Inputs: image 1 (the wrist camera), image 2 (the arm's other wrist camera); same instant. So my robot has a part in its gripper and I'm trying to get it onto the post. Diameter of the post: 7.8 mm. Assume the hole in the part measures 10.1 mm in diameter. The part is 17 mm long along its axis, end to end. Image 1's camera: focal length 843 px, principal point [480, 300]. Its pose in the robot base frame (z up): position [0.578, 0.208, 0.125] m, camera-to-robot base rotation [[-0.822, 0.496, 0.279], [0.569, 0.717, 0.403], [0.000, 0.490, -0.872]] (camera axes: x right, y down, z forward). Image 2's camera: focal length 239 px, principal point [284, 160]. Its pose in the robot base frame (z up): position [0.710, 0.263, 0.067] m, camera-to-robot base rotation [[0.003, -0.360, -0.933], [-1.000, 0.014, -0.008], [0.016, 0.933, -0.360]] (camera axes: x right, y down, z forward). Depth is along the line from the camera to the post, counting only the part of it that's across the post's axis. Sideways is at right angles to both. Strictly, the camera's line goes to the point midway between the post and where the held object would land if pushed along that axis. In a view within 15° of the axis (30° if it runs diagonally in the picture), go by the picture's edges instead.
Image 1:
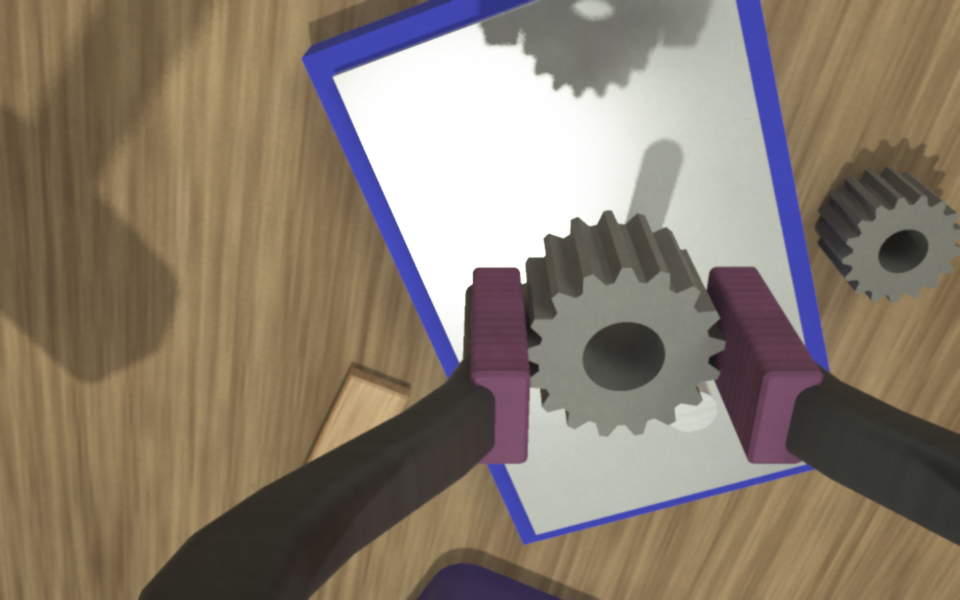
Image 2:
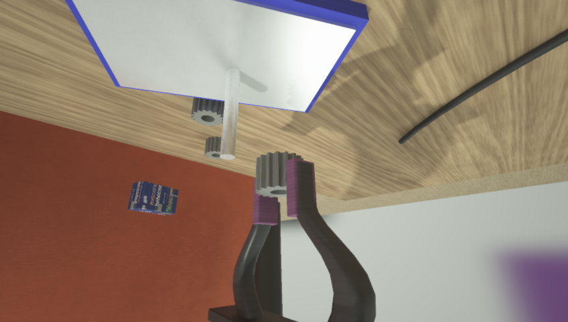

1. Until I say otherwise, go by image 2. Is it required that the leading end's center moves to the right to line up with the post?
No
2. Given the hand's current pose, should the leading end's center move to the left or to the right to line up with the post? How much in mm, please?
Left, 27.0 mm
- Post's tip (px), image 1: [691, 411]
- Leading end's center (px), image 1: [605, 291]
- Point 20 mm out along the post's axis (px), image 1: [724, 502]
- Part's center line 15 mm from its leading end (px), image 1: [621, 349]
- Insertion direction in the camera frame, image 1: [0.00, -0.49, 0.87]
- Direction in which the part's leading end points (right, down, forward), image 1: [0.00, -0.49, 0.87]
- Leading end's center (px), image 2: [279, 160]
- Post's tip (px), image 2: [227, 157]
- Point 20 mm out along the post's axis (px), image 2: [224, 194]
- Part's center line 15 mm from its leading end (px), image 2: [280, 188]
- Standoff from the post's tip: 2.3 mm
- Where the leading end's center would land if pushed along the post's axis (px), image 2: [279, 156]
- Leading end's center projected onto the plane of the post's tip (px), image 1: [603, 283]
